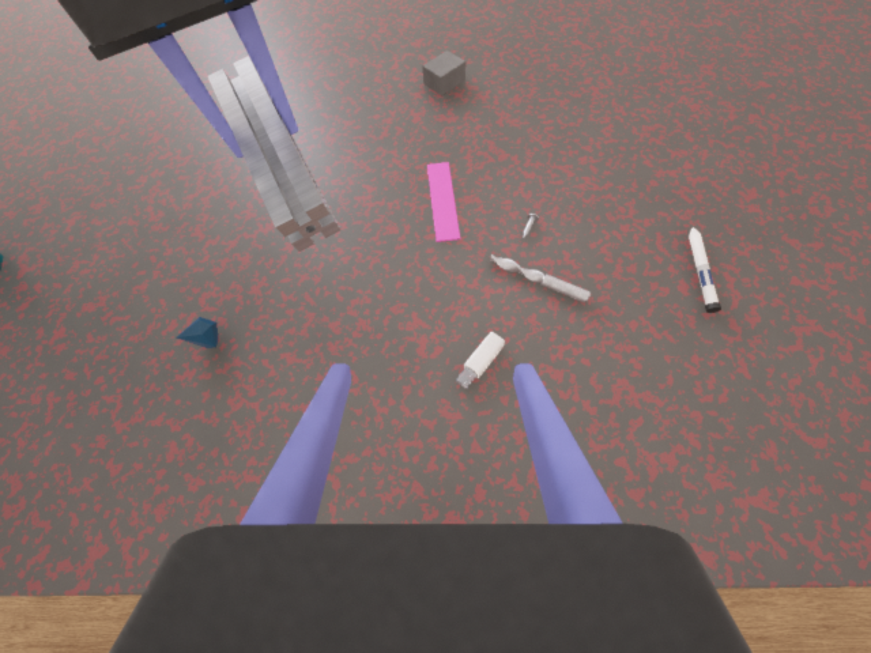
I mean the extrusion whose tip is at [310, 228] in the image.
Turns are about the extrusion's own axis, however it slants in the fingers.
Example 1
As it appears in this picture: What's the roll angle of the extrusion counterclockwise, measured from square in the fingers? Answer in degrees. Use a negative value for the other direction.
+6
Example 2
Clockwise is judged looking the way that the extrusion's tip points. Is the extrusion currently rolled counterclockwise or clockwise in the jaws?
Clockwise
